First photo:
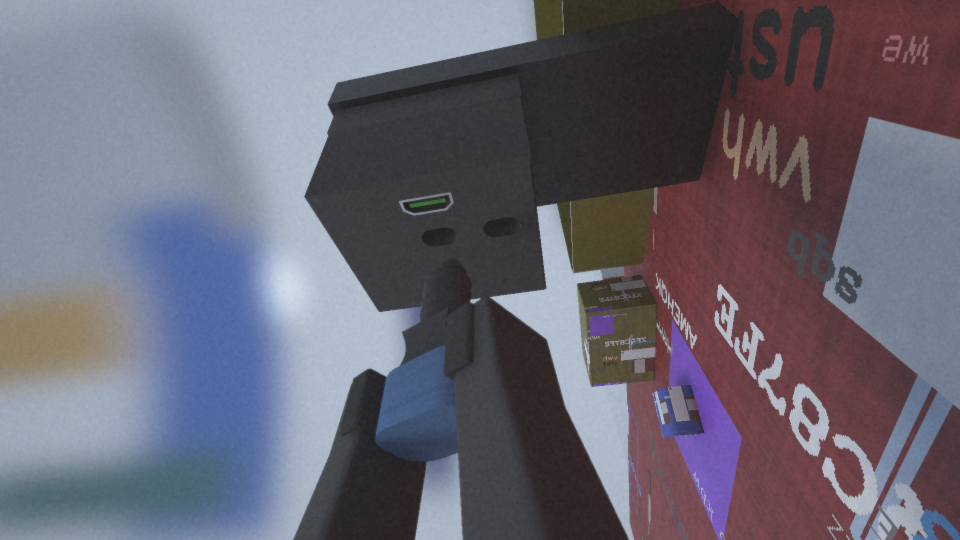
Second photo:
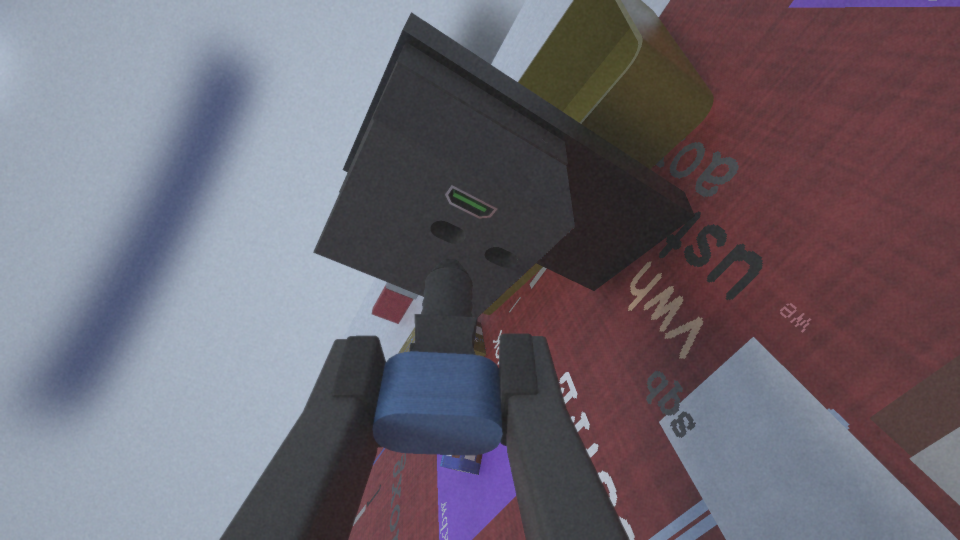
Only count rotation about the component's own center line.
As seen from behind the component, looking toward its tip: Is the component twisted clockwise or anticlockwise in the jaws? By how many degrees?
clockwise, 6.3°
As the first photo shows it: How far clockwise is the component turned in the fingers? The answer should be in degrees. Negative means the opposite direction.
6.3
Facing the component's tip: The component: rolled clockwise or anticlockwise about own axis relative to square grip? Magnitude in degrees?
anticlockwise, 6.3°
